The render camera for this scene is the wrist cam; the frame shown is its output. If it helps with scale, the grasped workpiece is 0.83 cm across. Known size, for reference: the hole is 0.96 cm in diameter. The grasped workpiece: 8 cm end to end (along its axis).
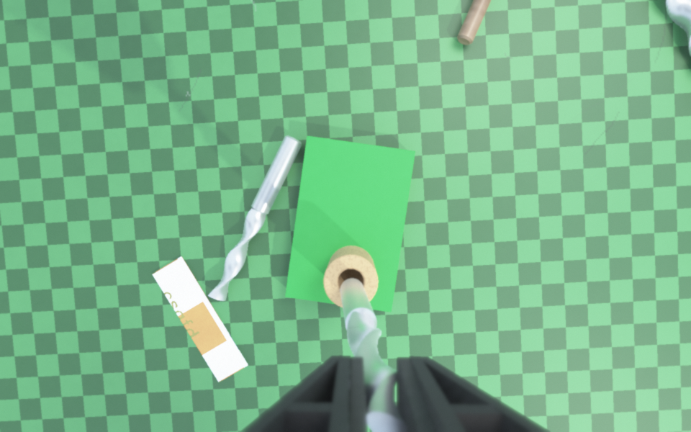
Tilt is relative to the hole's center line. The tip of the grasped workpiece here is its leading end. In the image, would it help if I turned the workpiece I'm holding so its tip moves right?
Yes
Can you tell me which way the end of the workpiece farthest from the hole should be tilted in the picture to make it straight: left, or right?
Left
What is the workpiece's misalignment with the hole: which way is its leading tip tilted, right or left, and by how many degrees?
Left, 4 degrees
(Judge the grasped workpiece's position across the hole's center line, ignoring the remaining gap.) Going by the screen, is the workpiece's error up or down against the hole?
The error is down on the screen.
